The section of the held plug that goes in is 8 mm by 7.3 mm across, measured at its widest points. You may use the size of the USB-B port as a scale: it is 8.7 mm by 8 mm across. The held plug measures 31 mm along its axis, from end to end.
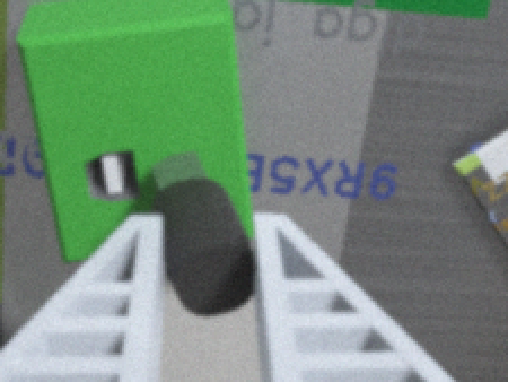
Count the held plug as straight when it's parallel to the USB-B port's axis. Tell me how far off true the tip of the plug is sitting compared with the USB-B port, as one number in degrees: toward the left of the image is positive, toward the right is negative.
8°
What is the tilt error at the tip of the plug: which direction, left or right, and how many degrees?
Left, 8°
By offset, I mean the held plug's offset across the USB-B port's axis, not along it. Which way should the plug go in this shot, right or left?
It should go left.
